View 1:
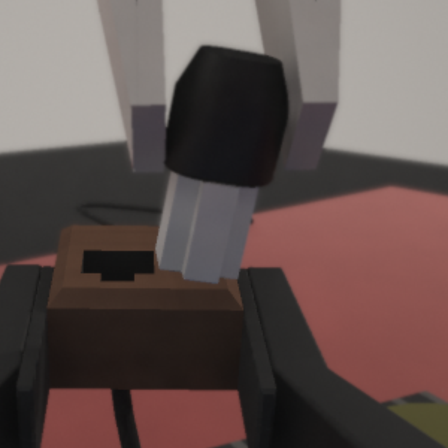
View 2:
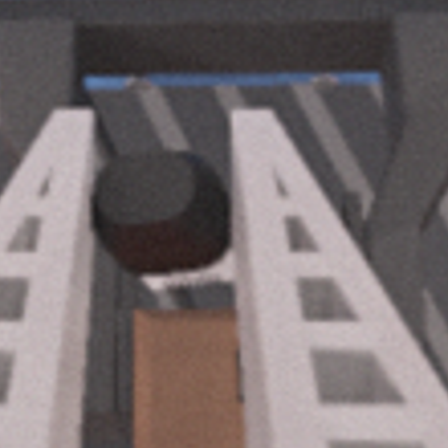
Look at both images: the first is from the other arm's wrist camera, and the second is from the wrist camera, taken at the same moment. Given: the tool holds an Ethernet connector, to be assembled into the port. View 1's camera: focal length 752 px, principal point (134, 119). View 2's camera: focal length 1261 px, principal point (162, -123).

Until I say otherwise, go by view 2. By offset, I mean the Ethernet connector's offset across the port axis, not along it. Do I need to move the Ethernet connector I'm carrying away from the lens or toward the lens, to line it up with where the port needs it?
I need to move it toward the lens.
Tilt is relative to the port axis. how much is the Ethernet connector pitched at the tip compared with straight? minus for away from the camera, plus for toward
-7.6°
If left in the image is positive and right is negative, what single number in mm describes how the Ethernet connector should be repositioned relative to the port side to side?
-13 mm
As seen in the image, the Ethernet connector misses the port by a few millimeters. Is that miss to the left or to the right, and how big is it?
To the left, 13 mm
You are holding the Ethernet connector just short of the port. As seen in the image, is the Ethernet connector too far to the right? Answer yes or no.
No
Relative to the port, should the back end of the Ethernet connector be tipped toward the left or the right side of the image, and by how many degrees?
Toward the right side, 8.8 degrees
